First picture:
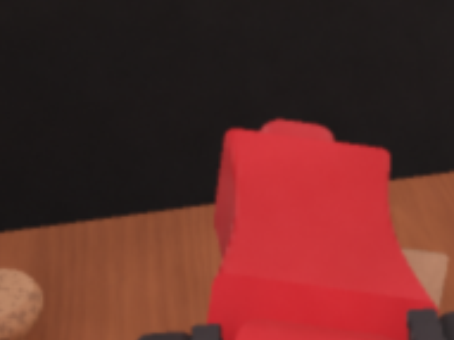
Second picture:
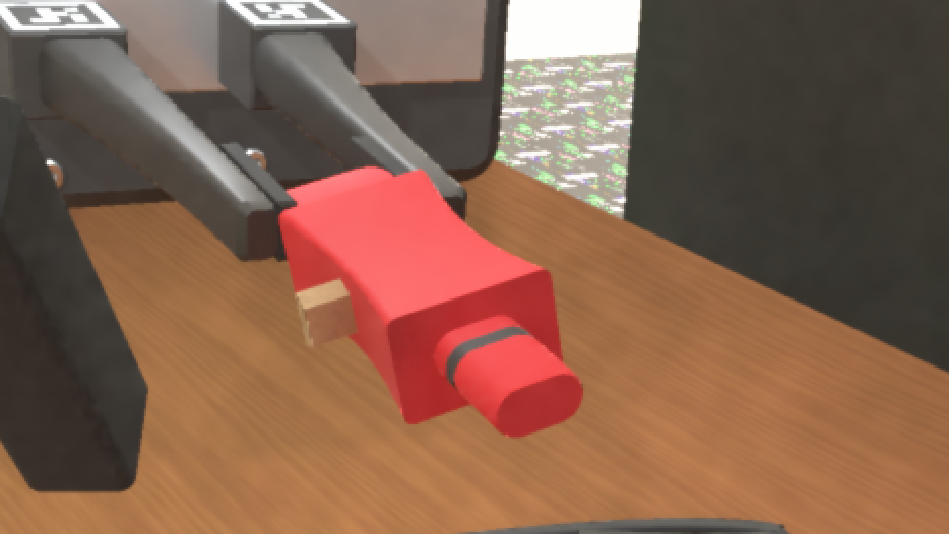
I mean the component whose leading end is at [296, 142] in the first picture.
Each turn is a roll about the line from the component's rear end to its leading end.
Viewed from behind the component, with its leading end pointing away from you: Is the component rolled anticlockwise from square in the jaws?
no
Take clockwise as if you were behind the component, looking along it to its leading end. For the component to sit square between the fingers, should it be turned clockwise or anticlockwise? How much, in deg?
anticlockwise, 13.3°
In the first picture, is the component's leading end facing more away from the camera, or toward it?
away
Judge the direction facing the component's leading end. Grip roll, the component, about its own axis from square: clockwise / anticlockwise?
anticlockwise
